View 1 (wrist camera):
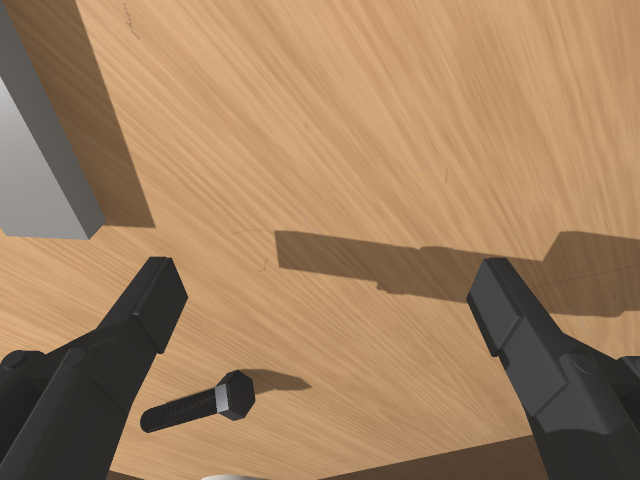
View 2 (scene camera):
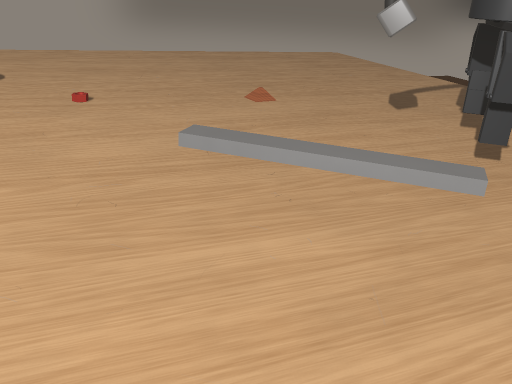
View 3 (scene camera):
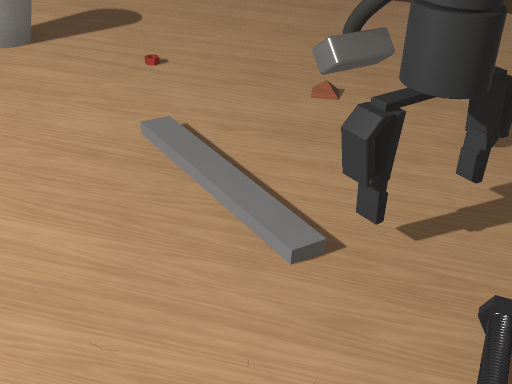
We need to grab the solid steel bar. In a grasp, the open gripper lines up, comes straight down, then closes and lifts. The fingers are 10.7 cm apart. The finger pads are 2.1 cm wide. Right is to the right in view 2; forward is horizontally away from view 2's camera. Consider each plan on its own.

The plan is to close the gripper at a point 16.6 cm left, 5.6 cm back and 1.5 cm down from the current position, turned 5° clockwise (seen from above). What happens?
It's held firmly, and lifts cleanly.

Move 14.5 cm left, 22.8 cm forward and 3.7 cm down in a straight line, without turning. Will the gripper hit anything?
Yes.

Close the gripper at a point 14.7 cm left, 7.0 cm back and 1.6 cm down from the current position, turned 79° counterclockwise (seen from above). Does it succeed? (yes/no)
no

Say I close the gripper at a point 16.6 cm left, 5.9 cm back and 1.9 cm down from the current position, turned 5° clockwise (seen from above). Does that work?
Yes.

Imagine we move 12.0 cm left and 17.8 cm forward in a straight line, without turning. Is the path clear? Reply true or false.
true

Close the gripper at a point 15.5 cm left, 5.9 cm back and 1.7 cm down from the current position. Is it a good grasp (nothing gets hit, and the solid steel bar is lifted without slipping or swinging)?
Yes.

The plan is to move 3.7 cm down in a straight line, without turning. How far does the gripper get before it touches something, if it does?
About 2.5 cm

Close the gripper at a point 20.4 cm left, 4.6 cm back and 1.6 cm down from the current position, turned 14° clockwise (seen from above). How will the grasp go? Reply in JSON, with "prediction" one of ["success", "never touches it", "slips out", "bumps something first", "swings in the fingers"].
{"prediction": "swings in the fingers"}

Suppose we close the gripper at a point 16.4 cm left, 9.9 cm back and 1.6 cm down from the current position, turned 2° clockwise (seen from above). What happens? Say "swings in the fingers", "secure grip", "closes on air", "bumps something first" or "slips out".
bumps something first

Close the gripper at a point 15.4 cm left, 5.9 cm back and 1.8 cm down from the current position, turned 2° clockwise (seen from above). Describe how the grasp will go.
It's held firmly, and lifts cleanly.

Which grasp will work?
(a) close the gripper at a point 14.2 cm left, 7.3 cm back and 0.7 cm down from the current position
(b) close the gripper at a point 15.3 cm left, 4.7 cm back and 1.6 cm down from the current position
(b)

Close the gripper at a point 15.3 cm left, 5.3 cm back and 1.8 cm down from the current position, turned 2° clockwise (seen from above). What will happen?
It's held firmly, and lifts cleanly.
